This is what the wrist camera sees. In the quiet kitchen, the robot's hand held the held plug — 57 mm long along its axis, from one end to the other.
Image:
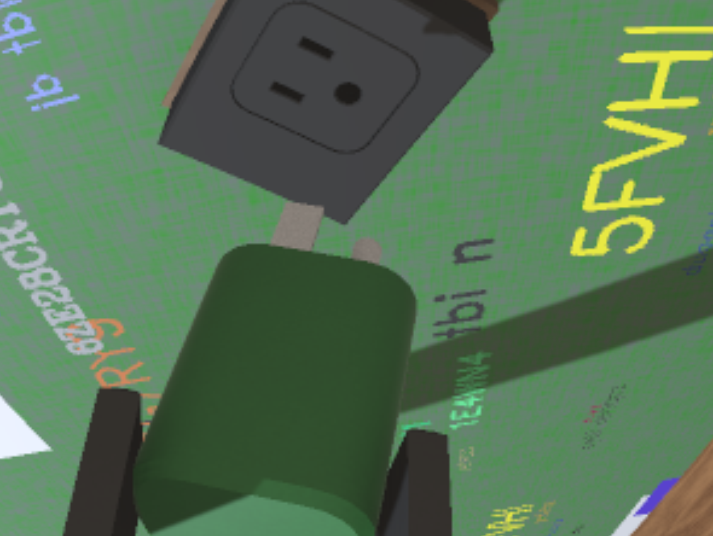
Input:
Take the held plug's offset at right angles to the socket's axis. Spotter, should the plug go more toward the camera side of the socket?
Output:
Yes

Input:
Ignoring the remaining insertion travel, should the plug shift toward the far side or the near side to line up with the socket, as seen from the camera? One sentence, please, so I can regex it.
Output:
It should shift toward the near side.

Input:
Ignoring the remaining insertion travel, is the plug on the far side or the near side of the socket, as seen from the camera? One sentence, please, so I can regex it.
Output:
It is on the far side.

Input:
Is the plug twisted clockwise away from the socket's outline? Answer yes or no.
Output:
No

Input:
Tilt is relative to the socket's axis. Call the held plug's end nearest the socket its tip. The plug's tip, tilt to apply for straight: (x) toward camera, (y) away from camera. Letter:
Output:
x

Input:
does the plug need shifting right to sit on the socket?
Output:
no

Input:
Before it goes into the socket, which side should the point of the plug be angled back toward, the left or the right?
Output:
It should be angled back toward the left.

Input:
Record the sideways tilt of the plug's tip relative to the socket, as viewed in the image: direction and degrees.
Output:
Right, 8°
